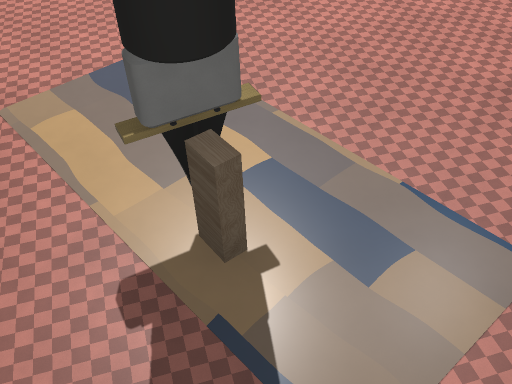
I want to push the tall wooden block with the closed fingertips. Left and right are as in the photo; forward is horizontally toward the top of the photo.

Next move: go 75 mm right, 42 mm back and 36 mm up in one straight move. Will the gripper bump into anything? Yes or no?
Yes
